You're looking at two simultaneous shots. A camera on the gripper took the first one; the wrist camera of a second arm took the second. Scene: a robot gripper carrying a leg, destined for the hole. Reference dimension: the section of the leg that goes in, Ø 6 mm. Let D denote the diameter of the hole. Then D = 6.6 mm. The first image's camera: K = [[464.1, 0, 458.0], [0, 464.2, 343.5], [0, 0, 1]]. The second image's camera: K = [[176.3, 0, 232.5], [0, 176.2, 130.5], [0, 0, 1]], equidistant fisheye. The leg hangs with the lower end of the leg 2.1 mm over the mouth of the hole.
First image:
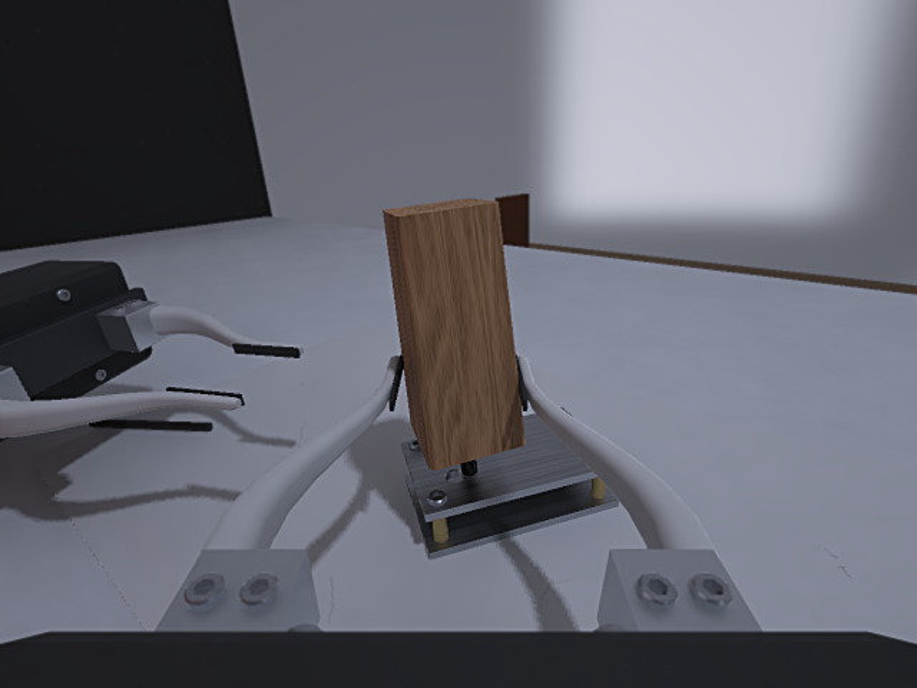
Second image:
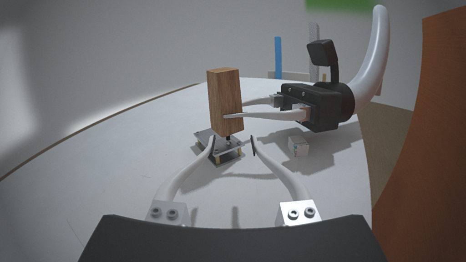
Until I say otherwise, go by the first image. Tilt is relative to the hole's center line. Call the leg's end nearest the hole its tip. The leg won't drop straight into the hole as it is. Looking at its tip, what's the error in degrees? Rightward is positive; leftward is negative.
+3°

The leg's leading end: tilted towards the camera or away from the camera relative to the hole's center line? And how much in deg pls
Towards, 1°

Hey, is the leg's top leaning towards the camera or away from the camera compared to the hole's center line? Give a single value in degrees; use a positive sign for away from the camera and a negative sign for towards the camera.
+1

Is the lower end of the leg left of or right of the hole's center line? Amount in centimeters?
Right, 0.5 cm

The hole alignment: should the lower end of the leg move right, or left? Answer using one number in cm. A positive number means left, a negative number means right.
+0.5
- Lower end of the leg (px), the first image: [469, 471]
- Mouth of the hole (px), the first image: [455, 475]
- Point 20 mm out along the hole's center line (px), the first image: [451, 427]
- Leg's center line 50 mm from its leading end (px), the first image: [453, 340]
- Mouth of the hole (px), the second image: [228, 142]
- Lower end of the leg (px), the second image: [228, 139]
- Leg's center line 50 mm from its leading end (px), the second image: [224, 103]
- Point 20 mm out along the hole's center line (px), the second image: [227, 129]
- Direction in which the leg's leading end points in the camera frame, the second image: [0.07, 0.87, 0.49]
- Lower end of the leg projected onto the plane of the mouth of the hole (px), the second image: [228, 140]
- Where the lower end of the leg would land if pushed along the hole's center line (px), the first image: [469, 476]

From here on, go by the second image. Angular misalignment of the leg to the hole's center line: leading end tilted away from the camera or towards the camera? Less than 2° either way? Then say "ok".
Away

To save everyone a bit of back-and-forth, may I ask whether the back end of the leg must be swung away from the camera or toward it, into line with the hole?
Away
